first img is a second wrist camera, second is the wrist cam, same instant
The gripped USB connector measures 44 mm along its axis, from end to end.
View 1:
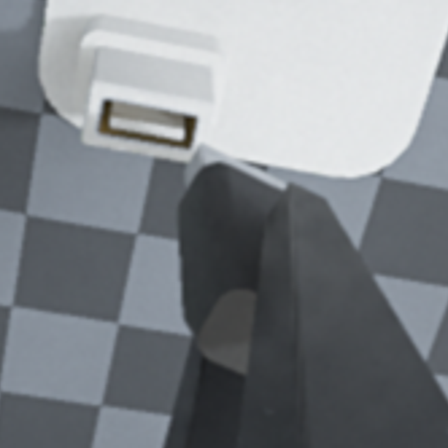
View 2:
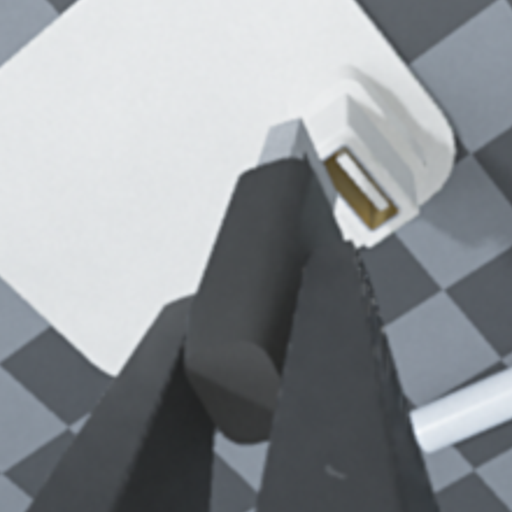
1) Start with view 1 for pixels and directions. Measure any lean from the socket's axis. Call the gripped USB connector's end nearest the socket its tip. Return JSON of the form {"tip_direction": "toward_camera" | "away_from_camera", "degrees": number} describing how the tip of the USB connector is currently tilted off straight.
{"tip_direction": "away_from_camera", "degrees": 7}
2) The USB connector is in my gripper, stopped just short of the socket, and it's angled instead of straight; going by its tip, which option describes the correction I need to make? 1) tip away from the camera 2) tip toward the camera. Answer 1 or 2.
2
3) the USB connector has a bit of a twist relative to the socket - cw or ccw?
cw
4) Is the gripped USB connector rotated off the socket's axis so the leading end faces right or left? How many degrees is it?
Left, 1 degree
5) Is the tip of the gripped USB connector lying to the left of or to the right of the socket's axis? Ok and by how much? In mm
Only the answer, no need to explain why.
Right, 10.9 mm
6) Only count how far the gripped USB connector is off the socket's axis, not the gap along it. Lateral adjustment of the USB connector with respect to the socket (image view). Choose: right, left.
Left
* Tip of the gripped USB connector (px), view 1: (234, 176)
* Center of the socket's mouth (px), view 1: (148, 124)
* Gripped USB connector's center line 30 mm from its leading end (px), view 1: (252, 278)
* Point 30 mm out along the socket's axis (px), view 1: (142, 239)
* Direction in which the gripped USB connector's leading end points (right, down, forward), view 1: [-0.06, -0.44, 0.90]
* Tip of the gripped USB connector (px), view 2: (304, 162)
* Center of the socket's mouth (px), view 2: (358, 189)
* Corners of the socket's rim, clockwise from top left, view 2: (314, 166), (344, 144), (401, 211), (371, 232)
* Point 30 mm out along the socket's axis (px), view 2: (362, 304)
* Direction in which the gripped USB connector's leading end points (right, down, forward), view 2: [0.11, -0.55, 0.83]
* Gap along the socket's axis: 10.8 mm
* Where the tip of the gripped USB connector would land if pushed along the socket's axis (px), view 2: (306, 129)
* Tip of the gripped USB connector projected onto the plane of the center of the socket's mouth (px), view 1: (231, 139)
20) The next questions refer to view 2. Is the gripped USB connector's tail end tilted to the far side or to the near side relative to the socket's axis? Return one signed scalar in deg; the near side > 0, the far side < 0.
-5
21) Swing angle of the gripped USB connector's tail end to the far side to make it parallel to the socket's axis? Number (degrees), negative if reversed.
-5
